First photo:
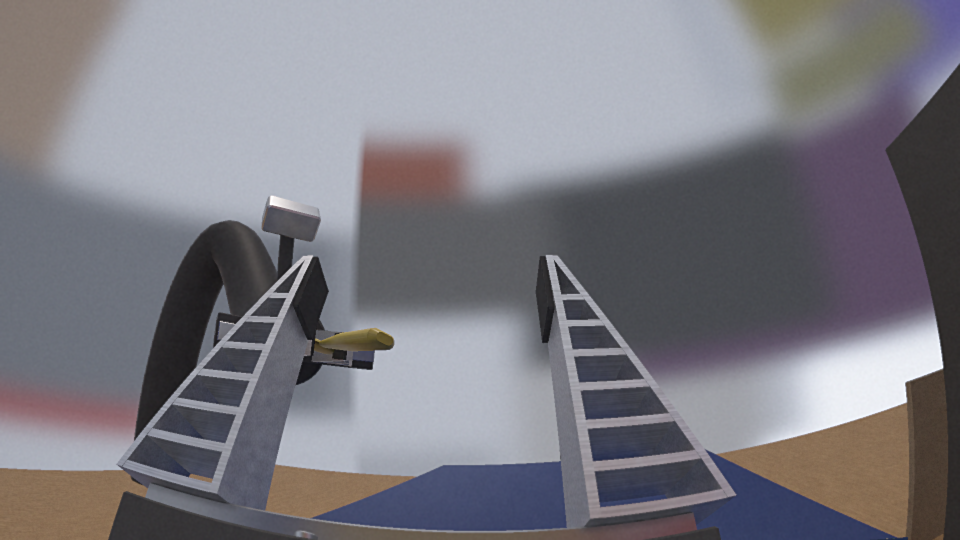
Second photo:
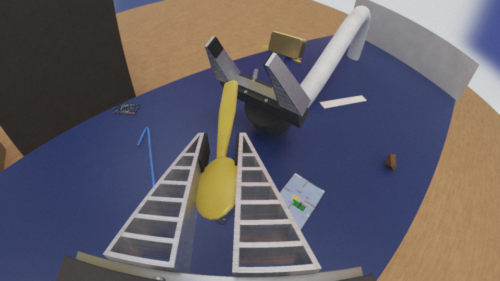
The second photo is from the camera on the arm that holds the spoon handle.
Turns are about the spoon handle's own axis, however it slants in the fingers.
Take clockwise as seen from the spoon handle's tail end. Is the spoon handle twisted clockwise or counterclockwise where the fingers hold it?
counterclockwise
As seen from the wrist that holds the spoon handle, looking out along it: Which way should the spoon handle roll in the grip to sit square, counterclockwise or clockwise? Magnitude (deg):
clockwise, 18 degrees
